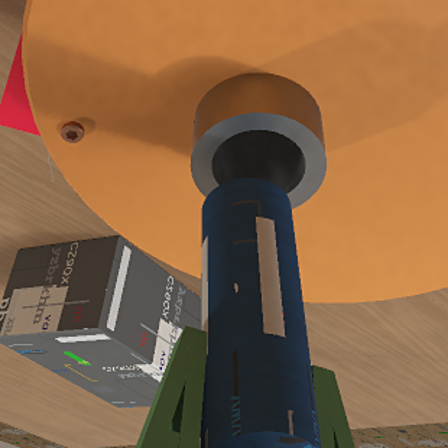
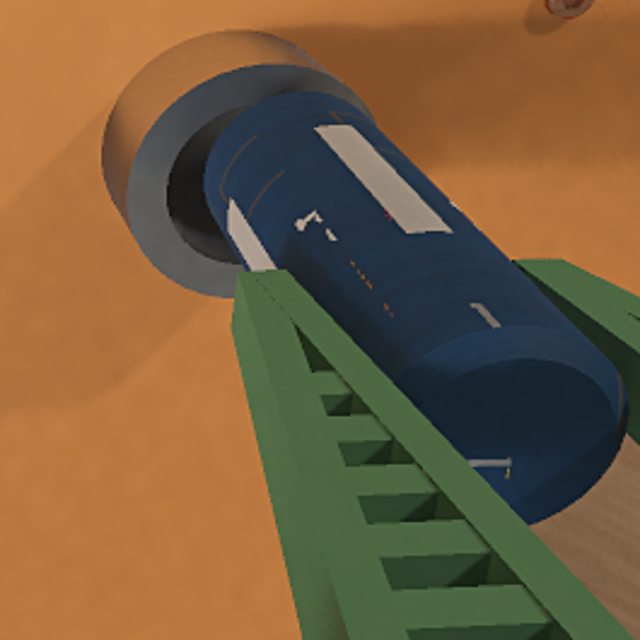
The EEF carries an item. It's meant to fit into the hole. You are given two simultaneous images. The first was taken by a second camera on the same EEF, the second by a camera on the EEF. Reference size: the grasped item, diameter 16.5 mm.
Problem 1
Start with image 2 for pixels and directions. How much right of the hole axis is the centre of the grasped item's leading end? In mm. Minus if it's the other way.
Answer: +0.6
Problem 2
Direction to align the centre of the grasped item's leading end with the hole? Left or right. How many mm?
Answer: 0.6 mm left
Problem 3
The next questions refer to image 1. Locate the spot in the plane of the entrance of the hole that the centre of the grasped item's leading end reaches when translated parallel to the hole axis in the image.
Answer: [246, 181]
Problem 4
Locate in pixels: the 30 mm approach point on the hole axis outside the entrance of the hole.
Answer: [261, 308]
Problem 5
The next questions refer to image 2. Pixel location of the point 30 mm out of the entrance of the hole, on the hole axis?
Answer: [375, 329]
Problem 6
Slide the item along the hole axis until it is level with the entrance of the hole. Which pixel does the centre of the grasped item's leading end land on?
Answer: [267, 145]
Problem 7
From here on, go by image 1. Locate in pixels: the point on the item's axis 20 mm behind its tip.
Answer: [251, 301]
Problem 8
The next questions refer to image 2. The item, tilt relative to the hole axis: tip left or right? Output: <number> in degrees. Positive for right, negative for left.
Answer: +3
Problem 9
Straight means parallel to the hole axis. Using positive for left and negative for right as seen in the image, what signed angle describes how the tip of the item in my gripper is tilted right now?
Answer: -3°
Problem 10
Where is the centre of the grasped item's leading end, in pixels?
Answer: [287, 166]
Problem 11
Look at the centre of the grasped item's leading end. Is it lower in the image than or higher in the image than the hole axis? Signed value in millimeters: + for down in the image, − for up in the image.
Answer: -4.4
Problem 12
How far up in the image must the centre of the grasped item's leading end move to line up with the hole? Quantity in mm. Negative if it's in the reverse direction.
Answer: -4.4
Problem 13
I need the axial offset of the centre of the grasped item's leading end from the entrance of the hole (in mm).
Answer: 5.8
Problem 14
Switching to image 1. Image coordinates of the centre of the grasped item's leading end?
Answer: [246, 205]
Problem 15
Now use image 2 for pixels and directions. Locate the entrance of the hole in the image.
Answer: [255, 185]
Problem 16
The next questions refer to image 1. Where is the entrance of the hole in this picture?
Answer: [258, 166]
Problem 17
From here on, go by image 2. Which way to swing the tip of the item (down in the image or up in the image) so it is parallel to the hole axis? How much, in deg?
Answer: 1° down
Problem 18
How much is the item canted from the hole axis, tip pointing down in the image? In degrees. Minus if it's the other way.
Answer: -1
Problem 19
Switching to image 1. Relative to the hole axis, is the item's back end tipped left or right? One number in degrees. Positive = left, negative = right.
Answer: -3
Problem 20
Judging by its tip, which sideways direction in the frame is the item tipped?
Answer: Left
